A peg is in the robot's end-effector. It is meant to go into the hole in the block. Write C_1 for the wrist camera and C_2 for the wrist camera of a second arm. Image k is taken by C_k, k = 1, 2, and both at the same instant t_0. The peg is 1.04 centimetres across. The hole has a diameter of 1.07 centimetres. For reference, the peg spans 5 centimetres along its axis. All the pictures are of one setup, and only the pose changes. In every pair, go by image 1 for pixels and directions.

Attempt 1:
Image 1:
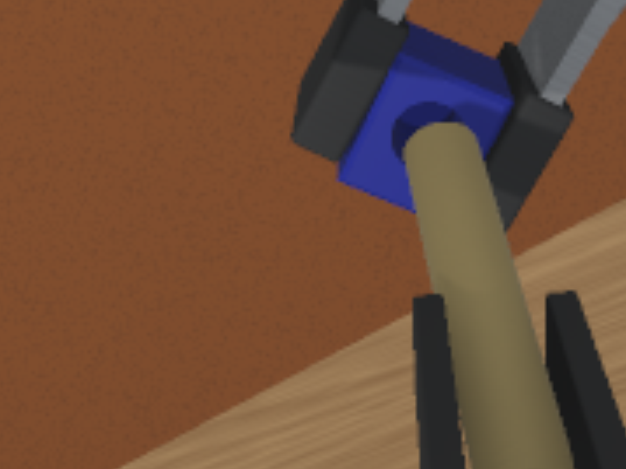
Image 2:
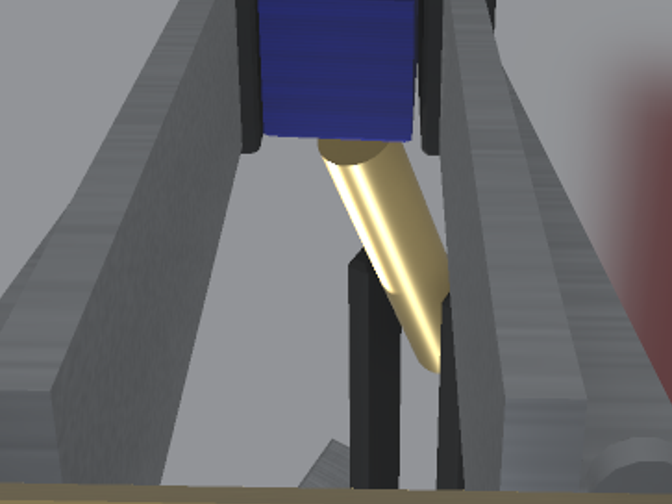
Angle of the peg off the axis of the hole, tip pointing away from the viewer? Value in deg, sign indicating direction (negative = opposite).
-21

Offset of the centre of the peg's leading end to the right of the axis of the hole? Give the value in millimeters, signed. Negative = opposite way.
+1.4

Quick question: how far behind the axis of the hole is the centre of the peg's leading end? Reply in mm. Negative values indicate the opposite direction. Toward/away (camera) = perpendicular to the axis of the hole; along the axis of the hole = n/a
+0.3

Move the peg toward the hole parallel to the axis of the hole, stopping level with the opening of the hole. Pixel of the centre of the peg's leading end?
(438, 137)

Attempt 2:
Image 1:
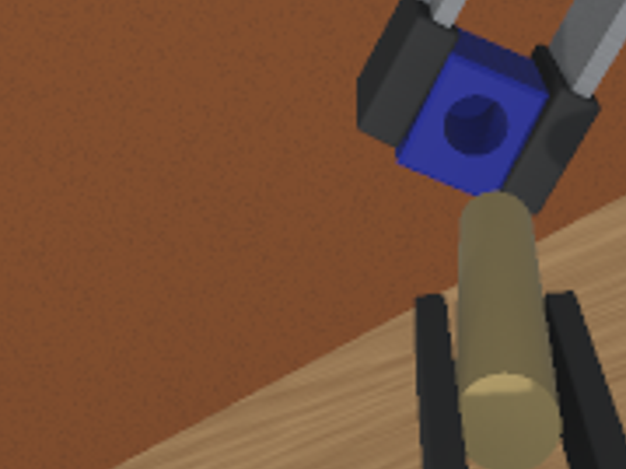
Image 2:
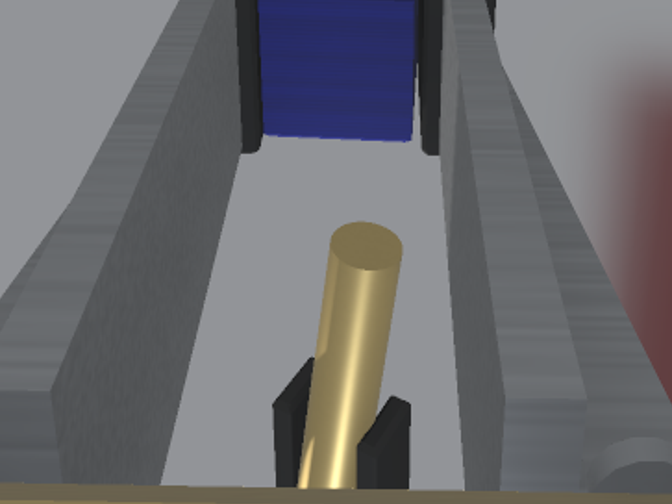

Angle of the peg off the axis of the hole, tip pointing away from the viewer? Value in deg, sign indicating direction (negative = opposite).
+6

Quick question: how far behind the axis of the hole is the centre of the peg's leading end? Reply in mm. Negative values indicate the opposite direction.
+4.7

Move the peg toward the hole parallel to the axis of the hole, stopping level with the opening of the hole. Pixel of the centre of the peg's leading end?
(478, 152)
